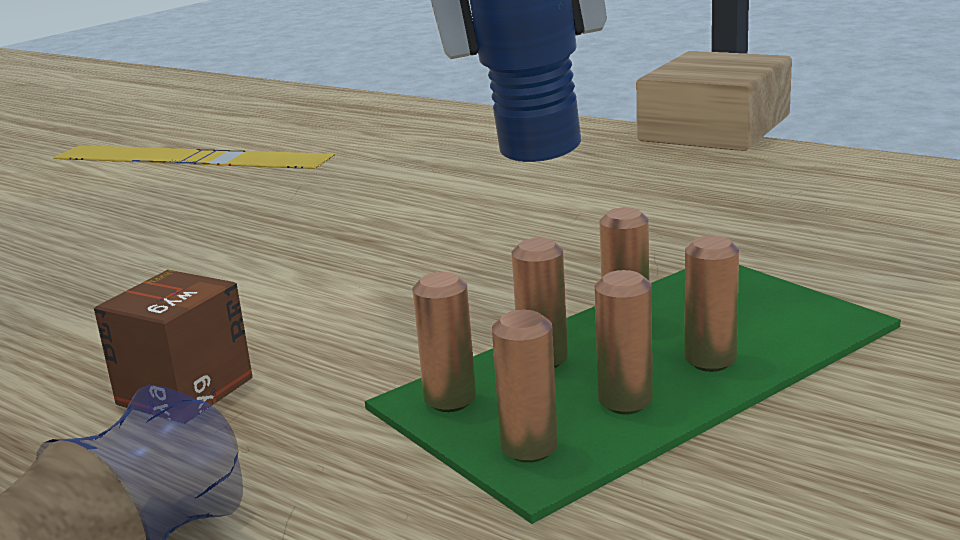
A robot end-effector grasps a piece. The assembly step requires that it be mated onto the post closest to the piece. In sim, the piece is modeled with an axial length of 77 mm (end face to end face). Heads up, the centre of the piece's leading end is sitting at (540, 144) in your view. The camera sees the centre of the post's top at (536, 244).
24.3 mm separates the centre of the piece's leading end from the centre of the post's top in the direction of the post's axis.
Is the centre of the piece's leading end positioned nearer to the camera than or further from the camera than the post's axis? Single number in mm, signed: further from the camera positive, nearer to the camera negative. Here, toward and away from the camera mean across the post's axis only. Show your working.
Bottom at (540, 144), post at (536, 244)
Gap along the axis ≈ 24.3 mm
Pushed straight on, it lands at (544, 232)
Its miss has a component of 11.6 px further from the camera
Scale that way ≈ 1.38 px/mm
Offset = 11.6 / 1.38 = 8.4 mm
=> 8.4
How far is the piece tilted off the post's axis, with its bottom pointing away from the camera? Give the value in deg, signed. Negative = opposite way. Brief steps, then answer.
Bottom at (540, 144)
30 mm back along its center line: (525, 32)
If it were straight, that would be at (534, 28)
The difference has a component of 2.7 px nearer to the camera
At about 0.77 px/mm, that's 2.7 / 0.77 = 3.5 mm
Its top leans asin(3.5 / 30) = 7° that way, so its bottom points further from the camera
=> 7
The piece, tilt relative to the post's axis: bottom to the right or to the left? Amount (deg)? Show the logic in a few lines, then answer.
Bottom at (540, 144)
30 mm back along its center line: (525, 32)
If it were straight, that would be at (534, 28)
The difference has a component of 9.7 px to the left
At about 4.06 px/mm, that's 9.7 / 4.06 = 2.4 mm
Its top leans asin(2.4 / 30) = 5° that way, so its bottom points to the right
=> Right, 5°
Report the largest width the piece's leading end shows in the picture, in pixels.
82 px
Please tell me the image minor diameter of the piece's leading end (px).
32 px
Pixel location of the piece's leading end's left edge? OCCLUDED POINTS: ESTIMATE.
(499, 150)
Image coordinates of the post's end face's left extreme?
(518, 245)
